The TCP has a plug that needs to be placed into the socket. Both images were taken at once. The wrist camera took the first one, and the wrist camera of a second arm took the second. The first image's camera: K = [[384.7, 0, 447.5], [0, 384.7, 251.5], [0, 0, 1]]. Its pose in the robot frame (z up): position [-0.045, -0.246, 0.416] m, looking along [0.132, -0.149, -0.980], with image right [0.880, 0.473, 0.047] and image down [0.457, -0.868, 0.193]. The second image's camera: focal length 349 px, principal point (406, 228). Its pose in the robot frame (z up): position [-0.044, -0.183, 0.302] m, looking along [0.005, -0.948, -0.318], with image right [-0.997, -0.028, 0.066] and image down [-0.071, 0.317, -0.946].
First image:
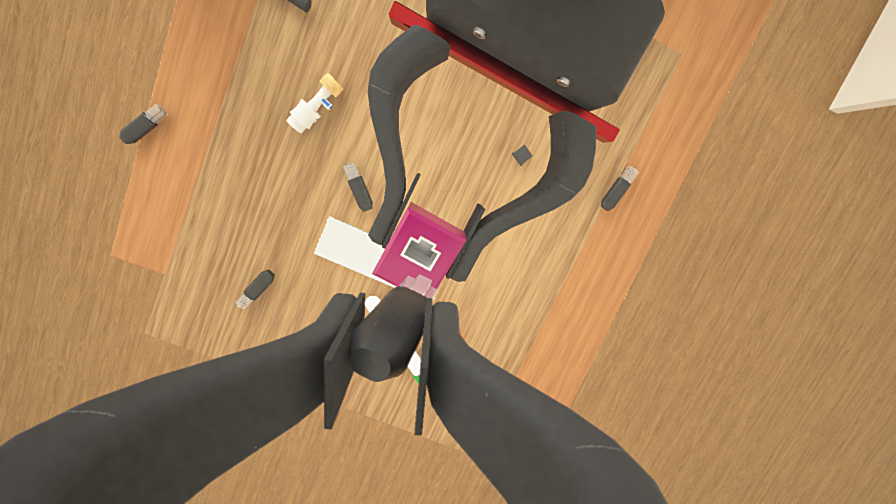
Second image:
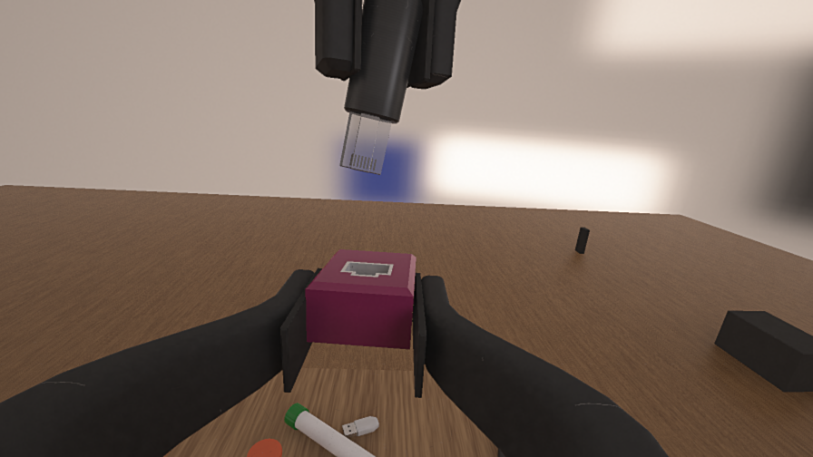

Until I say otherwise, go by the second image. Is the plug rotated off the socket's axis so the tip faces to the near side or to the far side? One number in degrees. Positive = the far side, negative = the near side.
-1
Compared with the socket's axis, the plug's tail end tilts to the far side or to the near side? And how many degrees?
far side, 1°
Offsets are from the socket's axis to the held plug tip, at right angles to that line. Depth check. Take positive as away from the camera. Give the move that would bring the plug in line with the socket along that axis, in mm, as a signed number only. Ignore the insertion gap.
-4.1
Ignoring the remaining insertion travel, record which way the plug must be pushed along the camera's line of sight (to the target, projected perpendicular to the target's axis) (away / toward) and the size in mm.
Toward, 4.1 mm
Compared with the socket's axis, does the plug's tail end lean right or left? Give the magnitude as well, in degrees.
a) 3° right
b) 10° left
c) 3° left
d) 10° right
d
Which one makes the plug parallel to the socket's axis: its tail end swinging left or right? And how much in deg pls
left, 10°
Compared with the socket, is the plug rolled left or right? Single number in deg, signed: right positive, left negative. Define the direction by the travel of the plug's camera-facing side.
6
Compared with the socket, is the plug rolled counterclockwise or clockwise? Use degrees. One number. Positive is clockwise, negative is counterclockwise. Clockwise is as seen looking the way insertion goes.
-6
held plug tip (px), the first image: (419, 290)
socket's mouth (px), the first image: (420, 254)
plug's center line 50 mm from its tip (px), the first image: (370, 363)
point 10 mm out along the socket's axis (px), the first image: (419, 261)
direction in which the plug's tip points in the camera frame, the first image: [0.15, -0.24, 0.96]
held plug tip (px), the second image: (360, 170)
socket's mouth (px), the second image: (368, 268)
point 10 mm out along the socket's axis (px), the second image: (369, 235)
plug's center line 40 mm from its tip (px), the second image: (390, 21)
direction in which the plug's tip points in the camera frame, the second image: [-0.22, 0.96, 0.18]
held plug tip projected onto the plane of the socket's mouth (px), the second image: (358, 263)
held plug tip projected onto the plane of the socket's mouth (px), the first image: (423, 265)
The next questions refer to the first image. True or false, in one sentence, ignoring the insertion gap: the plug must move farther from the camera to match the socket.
False, it must not move farther from the camera.
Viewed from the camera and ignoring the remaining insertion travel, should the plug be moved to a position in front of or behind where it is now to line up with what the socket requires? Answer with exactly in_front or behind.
in_front
